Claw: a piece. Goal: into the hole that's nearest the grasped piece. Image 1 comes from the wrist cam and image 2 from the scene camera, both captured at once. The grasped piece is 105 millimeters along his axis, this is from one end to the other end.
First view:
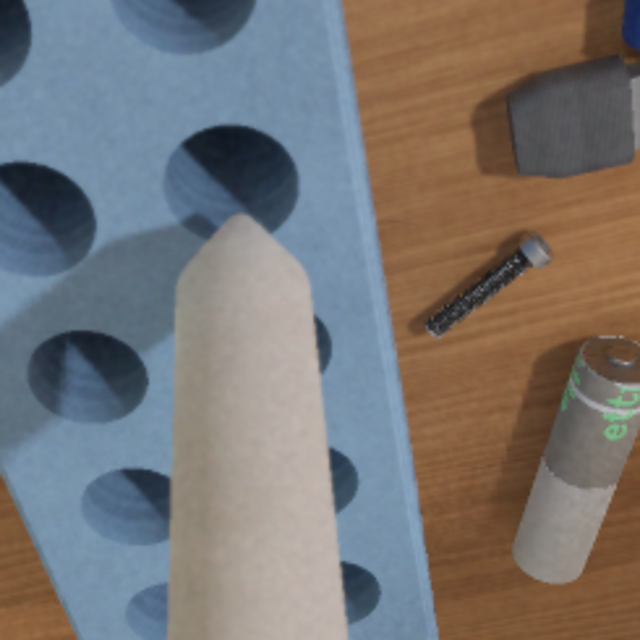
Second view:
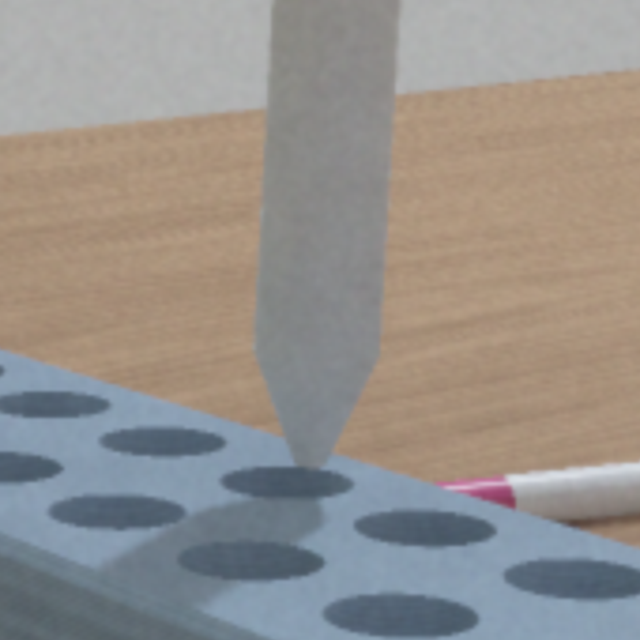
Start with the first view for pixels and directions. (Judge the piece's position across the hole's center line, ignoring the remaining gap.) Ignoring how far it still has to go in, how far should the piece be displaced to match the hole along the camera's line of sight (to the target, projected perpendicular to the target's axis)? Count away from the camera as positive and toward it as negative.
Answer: -4 mm
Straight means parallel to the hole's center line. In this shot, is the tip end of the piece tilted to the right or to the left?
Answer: It's tilted to the left.
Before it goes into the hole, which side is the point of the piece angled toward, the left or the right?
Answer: It's angled toward the left.
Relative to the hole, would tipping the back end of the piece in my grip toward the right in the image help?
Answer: No
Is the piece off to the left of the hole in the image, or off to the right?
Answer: It's off to the right.
